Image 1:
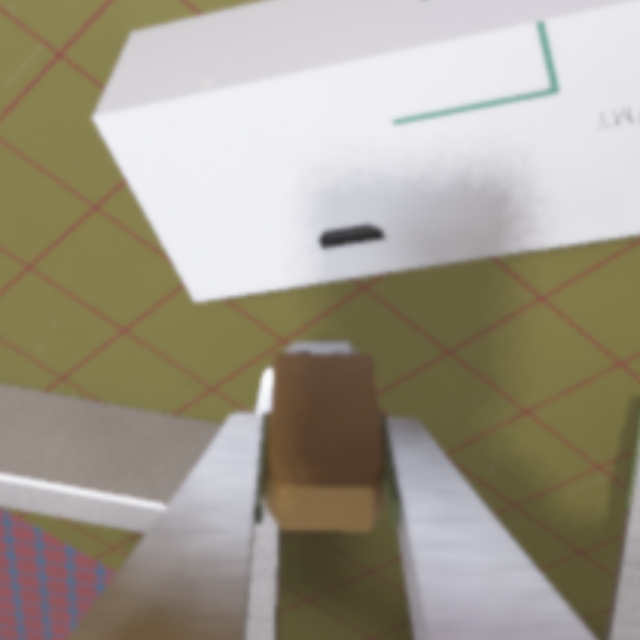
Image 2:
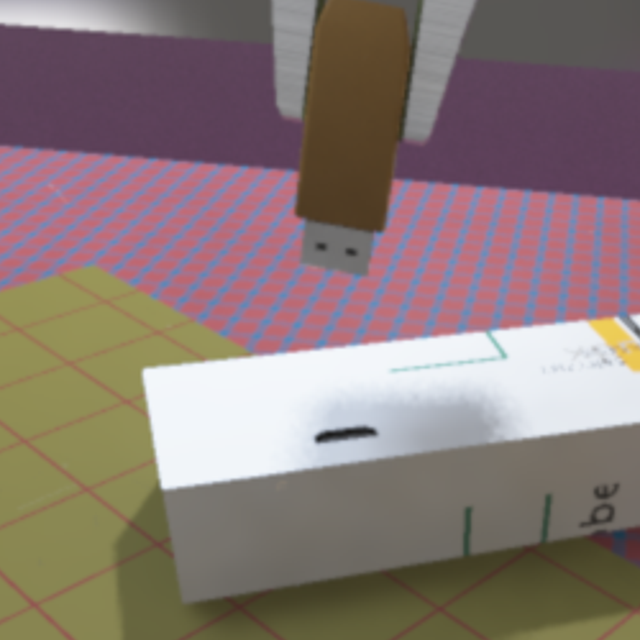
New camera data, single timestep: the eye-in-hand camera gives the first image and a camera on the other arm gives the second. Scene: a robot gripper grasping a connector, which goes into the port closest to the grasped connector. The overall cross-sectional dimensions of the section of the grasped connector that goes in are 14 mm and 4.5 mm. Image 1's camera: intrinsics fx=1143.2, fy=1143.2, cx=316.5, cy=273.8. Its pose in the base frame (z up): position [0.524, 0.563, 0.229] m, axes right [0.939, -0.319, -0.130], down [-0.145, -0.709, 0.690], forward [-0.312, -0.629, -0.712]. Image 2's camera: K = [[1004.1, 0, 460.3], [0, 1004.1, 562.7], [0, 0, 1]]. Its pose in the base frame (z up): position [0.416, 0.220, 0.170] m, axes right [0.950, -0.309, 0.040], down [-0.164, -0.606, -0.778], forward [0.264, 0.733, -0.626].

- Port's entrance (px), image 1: [350, 236]
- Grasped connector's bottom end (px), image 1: [321, 352]
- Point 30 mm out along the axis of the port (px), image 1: [333, 338]
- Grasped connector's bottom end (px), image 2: [334, 270]
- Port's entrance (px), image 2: [345, 434]
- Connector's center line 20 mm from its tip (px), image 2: [347, 168]
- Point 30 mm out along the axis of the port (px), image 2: [340, 310]
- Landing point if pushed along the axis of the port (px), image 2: [340, 425]
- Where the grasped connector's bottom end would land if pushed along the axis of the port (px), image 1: [344, 222]
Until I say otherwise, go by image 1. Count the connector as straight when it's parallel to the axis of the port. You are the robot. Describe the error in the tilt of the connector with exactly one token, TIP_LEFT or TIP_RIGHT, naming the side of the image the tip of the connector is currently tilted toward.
TIP_LEFT
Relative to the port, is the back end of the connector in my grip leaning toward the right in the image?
Yes
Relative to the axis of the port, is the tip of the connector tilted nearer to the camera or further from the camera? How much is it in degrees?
21 deg further
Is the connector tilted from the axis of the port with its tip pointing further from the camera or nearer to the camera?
Further
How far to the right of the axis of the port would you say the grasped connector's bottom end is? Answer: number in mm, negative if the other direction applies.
-1.8
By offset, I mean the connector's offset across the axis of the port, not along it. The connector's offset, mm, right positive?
-1.8 mm
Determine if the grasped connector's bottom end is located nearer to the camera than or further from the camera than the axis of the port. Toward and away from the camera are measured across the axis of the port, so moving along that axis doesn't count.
Nearer
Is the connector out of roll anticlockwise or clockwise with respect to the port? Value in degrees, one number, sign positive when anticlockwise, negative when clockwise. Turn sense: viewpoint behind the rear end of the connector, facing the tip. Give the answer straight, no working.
-19
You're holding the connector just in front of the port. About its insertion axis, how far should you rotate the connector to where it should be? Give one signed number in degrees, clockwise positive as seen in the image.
-19°
